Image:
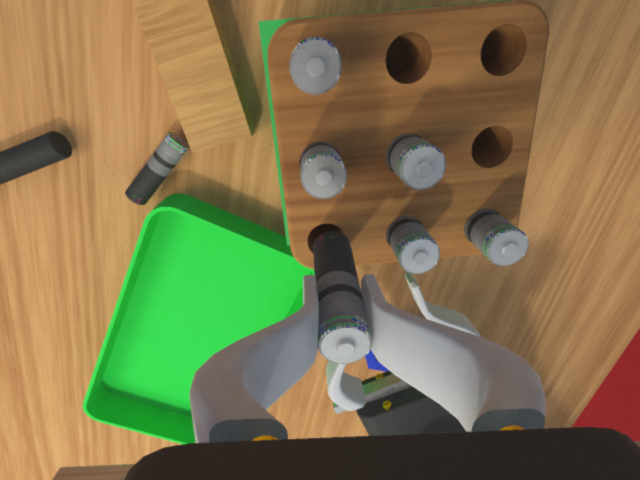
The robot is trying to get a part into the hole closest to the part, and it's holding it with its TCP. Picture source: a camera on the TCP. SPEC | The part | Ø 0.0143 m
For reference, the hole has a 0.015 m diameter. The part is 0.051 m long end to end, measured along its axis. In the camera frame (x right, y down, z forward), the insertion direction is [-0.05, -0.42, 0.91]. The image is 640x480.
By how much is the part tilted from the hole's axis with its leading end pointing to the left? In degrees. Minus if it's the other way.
-1
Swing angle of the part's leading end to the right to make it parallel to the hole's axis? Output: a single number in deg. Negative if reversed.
-1
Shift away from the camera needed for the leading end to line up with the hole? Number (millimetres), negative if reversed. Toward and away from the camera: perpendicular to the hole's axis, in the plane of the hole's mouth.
-0.6
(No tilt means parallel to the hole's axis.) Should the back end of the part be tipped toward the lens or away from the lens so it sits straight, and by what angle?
Toward the lens, 5°
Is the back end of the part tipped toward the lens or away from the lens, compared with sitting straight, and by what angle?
Away from the lens, 5°
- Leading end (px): (331, 246)
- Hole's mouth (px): (326, 241)
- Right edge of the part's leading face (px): (350, 243)
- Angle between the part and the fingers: 11°
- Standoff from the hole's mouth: 4.6 mm
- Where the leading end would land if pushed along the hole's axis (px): (330, 241)
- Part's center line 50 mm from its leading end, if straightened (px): (347, 331)
